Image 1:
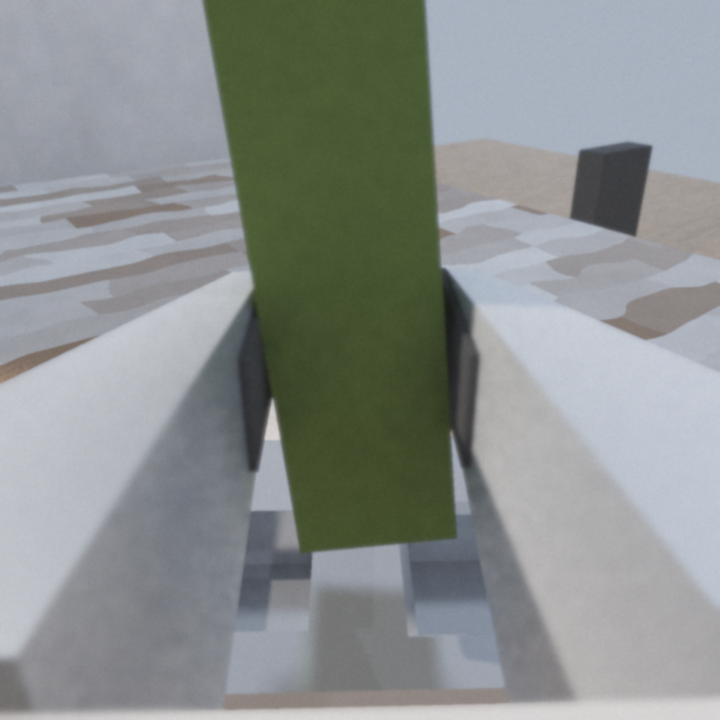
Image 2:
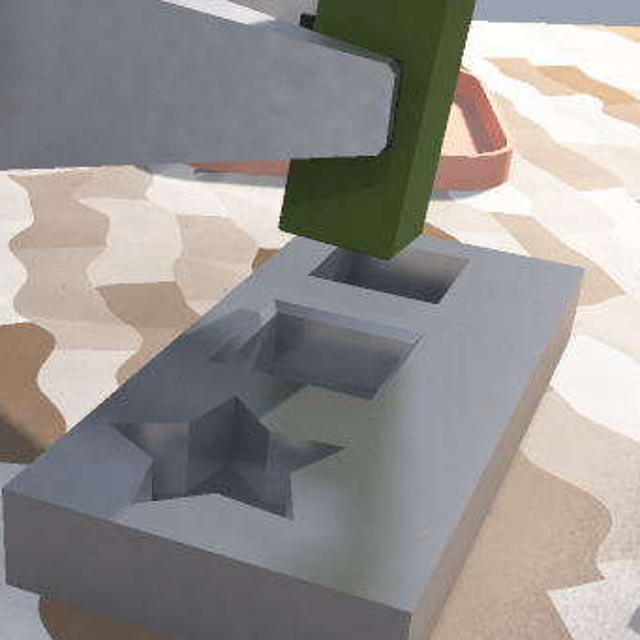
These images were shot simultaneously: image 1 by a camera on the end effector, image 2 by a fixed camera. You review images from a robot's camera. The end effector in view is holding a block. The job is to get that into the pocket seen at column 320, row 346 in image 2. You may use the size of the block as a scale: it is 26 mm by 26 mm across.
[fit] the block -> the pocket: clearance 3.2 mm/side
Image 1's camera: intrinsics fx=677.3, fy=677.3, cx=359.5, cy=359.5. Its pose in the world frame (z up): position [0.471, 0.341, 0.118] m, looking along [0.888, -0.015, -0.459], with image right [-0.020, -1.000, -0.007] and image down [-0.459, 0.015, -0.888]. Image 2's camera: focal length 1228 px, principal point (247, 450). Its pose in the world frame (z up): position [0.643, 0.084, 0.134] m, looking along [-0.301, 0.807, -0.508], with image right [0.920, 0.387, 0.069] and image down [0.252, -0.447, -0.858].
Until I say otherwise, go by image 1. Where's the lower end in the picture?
(375, 501)
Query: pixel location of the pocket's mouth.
(491, 559)
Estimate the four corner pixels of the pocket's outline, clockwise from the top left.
(404, 508), (550, 505), (599, 623), (418, 627)
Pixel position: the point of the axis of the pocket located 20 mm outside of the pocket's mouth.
(500, 478)
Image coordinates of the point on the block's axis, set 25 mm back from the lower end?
(361, 379)
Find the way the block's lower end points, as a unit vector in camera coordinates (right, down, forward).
[0.10, 0.91, 0.41]
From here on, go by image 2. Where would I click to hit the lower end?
(351, 233)
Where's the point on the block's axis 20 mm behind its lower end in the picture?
(369, 145)
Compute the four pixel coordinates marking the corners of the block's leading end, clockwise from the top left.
(281, 231), (318, 209), (417, 235), (388, 260)
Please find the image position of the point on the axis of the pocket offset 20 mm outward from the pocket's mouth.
(330, 259)
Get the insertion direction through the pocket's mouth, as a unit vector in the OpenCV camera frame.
[-0.07, 0.86, 0.51]
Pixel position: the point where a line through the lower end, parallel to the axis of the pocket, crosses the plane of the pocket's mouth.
(342, 305)
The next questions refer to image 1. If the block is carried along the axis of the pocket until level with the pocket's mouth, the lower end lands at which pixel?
(375, 573)
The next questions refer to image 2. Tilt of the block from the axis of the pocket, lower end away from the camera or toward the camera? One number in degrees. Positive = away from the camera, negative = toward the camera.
-4.4
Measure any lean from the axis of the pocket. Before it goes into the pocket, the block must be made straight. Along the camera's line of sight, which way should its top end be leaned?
Toward the camera
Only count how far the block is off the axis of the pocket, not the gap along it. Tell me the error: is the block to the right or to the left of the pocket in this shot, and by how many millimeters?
To the right, 3.8 millimeters
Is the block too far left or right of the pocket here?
right
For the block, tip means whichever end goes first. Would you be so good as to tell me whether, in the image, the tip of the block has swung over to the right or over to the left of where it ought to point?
It has swung 4.8° over to the left.
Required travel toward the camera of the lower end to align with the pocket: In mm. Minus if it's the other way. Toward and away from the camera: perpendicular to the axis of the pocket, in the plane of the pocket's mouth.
23.2
